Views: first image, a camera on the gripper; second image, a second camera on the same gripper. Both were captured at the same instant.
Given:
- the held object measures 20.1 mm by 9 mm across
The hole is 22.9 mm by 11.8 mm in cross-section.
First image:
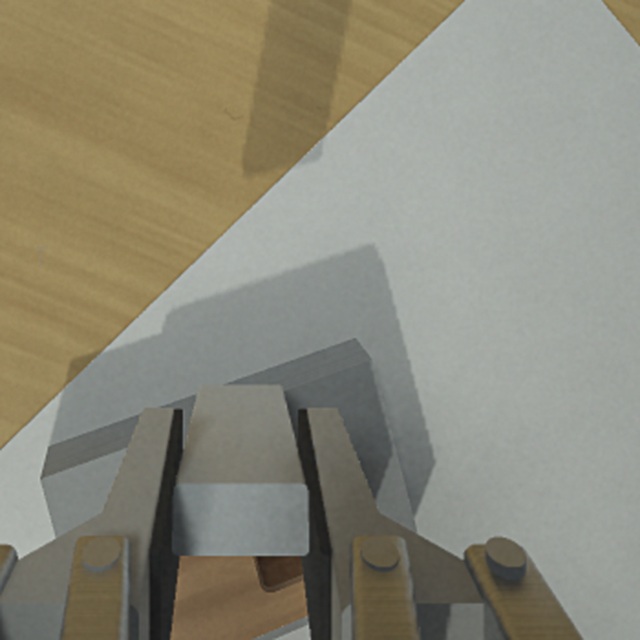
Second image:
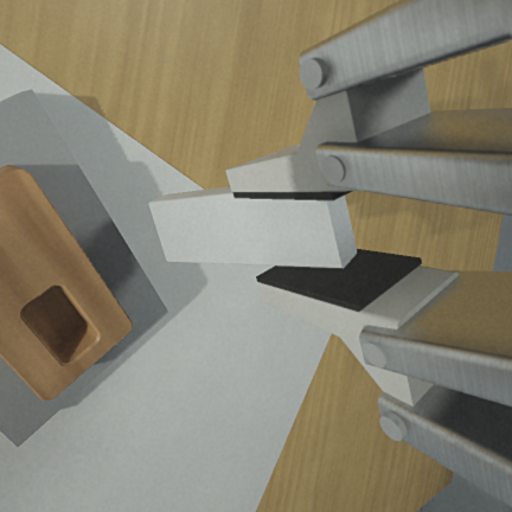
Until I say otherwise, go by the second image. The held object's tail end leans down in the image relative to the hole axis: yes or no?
No
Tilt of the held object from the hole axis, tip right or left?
Left
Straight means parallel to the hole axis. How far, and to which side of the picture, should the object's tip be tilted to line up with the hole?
12° to the right
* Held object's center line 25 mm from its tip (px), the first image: (240, 441)
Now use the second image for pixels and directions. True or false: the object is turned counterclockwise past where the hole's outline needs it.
False
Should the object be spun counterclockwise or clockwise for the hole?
Counterclockwise
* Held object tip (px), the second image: (168, 227)
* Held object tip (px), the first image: (240, 405)
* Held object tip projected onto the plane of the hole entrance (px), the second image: (164, 225)
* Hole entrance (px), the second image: (62, 326)
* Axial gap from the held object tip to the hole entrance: 2.7 mm
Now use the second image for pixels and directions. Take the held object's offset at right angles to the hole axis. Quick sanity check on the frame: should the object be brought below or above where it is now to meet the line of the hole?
Below
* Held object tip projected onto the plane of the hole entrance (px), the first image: (238, 399)
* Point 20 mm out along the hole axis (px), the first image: (327, 623)
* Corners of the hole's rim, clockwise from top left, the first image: (253, 545), (341, 510), (353, 556), (265, 592)
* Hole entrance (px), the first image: (303, 551)
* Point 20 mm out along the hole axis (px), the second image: (87, 357)
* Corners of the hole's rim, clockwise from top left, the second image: (19, 312), (59, 283), (100, 338), (66, 367)
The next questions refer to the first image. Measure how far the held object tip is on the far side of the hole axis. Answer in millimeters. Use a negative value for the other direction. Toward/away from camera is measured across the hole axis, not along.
-40.6
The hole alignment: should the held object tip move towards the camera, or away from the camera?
Away
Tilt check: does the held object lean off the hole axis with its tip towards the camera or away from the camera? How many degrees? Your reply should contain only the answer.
16° away
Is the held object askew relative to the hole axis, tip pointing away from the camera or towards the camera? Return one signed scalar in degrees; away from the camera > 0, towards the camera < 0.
16
